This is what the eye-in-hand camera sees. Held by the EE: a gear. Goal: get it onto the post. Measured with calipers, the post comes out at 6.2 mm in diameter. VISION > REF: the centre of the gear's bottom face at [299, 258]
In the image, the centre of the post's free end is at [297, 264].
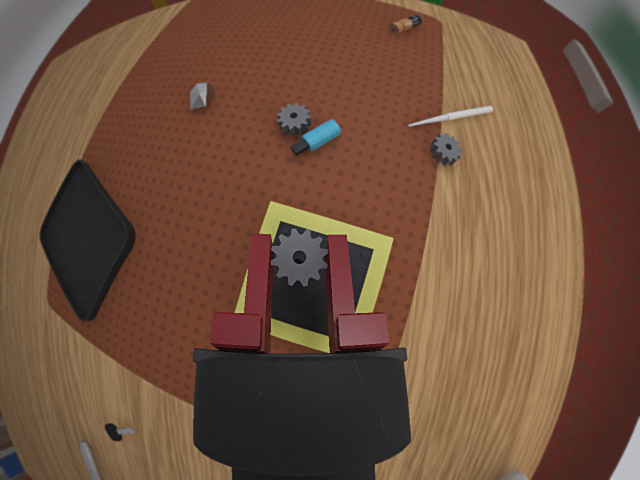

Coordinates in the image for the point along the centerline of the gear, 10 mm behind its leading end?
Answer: [299, 257]

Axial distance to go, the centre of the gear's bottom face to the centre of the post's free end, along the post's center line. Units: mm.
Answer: Unclear when looking along the axis: roughly 4 to 20 mm. A side view would help.

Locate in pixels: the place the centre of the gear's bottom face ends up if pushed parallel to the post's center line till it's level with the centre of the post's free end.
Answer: [300, 259]

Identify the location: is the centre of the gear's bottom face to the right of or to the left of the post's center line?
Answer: Right

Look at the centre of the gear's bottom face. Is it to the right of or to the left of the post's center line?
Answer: Right

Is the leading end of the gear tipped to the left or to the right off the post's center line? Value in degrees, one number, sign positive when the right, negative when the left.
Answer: -5

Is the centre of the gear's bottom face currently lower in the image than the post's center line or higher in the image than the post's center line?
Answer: Higher

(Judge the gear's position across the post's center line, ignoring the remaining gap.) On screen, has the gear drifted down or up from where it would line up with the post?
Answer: Up

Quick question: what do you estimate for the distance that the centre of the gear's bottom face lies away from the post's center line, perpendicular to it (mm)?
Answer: 3.1 mm
